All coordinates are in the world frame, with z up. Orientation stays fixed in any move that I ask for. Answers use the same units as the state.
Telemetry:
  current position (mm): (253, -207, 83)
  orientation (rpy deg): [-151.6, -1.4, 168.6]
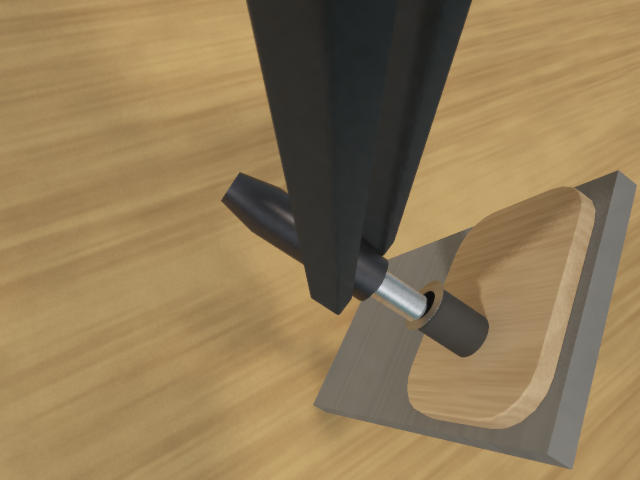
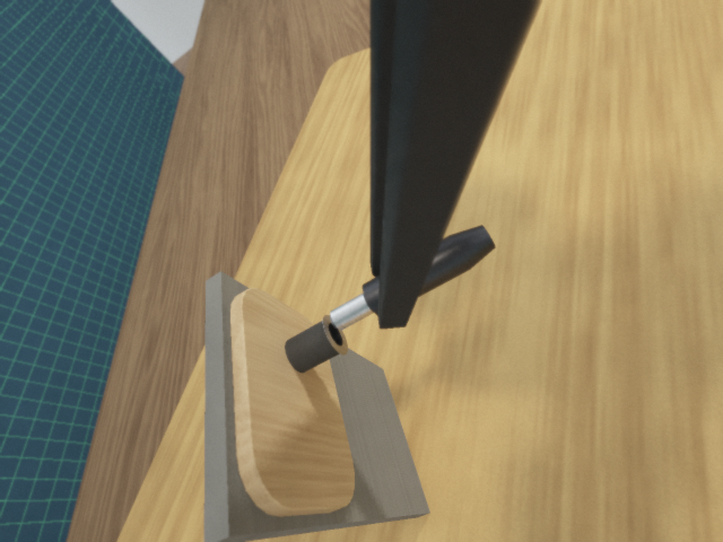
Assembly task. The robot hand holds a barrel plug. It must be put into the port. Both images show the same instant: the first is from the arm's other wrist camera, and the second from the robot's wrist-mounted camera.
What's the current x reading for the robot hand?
253 mm
